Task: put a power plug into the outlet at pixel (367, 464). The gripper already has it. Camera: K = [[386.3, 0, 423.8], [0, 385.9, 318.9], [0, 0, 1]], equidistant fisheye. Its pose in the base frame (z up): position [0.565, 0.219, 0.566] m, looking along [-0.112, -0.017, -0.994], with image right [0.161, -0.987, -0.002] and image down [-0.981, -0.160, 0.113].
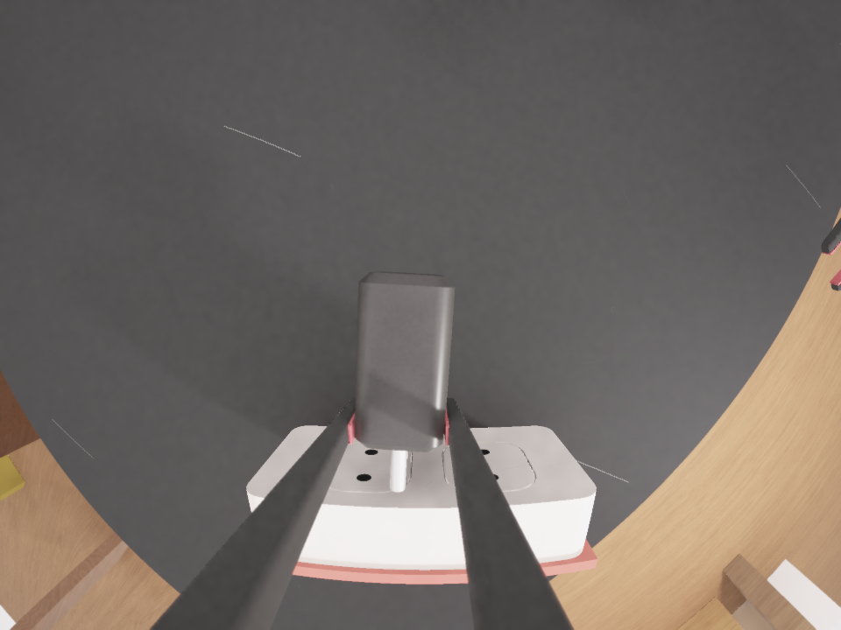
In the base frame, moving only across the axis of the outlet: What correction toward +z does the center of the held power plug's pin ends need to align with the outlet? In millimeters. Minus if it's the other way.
-12.5

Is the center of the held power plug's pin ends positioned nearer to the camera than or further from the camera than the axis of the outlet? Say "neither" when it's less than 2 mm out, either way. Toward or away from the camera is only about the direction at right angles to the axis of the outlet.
Nearer

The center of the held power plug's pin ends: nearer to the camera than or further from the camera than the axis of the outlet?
Nearer

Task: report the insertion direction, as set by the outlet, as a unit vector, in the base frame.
[-0.99, -0.16, 0.00]

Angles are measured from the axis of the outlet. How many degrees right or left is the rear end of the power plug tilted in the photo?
3° right.

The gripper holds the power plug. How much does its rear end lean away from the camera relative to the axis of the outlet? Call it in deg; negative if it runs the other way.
-1

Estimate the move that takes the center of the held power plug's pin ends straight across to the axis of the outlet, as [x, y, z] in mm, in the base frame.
[-1.9, 11.5, -12.5]

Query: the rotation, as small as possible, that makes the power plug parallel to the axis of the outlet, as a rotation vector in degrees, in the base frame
[0, 1, 3]

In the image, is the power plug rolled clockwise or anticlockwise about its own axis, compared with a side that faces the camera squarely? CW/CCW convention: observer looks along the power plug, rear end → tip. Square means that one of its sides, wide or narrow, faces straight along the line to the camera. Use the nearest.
Clockwise
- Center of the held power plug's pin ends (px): (399, 472)
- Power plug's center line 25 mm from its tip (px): (402, 397)
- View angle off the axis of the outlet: 62°
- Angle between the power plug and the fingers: 89°
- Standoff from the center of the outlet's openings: 3.8 mm
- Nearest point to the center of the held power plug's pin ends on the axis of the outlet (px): (367, 454)
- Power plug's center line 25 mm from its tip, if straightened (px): (397, 396)
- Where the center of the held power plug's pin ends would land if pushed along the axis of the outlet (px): (399, 483)
